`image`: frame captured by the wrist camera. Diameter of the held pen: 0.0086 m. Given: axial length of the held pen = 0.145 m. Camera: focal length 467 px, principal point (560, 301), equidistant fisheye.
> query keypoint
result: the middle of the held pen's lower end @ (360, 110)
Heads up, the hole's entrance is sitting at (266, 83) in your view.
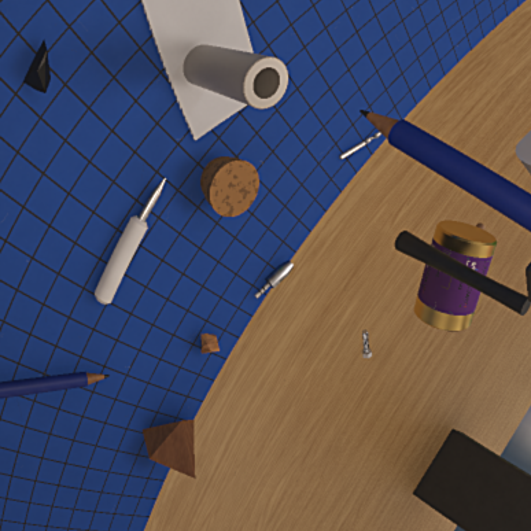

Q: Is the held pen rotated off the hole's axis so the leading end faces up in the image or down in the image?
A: up

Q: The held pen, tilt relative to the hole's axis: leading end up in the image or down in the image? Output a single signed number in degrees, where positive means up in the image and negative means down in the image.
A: +9

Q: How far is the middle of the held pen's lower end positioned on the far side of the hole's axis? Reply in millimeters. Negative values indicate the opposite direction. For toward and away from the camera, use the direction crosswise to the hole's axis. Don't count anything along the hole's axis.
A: -3.8

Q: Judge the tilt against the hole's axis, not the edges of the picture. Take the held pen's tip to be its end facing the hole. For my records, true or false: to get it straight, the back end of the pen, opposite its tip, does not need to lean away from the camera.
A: True
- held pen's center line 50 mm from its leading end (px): (486, 185)
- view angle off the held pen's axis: 52 deg
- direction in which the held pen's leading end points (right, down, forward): [-0.83, -0.55, 0.09]
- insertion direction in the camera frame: [-0.86, -0.44, 0.26]
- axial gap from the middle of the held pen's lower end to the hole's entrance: 67.3 mm
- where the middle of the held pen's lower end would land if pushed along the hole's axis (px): (260, 79)
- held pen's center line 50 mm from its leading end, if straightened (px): (487, 156)
